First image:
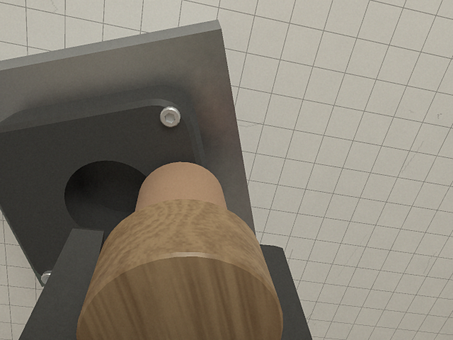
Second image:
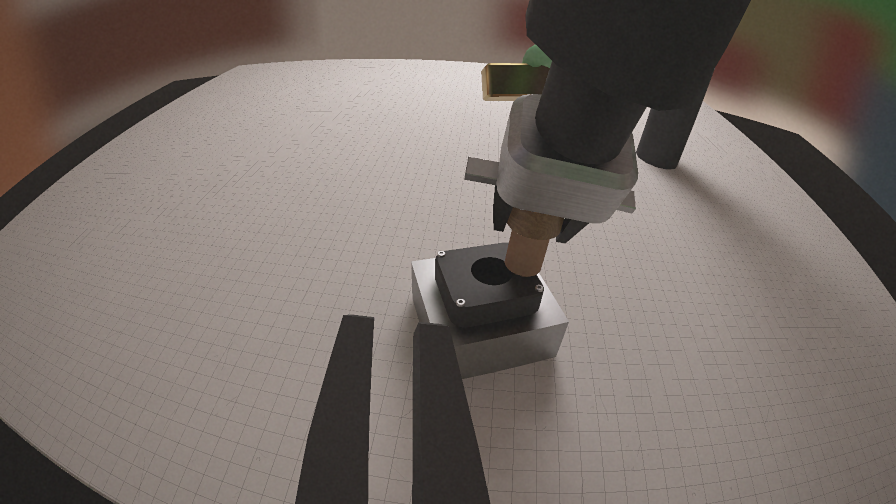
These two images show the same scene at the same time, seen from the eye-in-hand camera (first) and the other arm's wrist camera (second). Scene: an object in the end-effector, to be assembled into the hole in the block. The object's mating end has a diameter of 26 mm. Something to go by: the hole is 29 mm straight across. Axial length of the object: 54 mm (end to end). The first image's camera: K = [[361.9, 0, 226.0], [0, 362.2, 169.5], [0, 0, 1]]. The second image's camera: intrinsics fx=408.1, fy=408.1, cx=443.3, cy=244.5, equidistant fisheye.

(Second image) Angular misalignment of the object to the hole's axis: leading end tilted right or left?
Left
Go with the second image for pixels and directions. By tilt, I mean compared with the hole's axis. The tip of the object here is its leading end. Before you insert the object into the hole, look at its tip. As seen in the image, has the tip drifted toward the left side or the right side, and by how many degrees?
The left side, 3 degrees
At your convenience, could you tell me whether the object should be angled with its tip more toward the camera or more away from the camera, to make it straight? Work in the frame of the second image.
Away
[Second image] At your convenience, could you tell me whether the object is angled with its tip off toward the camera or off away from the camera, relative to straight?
Toward
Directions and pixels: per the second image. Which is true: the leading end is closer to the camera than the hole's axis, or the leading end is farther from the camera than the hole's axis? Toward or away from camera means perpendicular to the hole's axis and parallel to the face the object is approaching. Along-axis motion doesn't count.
Farther
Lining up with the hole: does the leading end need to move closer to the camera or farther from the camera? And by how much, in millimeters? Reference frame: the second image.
8.2 mm closer
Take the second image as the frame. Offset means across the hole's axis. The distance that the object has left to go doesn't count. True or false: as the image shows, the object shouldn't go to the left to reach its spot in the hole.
False
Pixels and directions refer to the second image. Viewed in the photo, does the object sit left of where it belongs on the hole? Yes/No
No
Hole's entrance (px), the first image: (112, 202)
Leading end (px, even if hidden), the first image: (181, 198)
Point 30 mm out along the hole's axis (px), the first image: (82, 267)
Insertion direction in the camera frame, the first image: [-0.05, -0.44, 0.90]
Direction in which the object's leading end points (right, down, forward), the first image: [-0.12, -0.39, 0.91]
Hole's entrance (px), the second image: (492, 270)
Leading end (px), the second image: (522, 266)
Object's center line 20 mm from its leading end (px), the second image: (528, 243)
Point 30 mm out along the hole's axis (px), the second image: (496, 235)
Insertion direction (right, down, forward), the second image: [-0.03, 0.79, 0.62]
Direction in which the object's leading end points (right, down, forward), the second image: [-0.10, 0.82, 0.57]
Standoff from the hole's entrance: 1.1 mm
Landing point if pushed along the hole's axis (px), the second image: (522, 267)
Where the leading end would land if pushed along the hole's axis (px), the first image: (181, 196)
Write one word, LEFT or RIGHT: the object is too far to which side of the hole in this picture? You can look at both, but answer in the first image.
RIGHT
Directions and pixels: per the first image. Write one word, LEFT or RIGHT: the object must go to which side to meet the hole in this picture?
LEFT
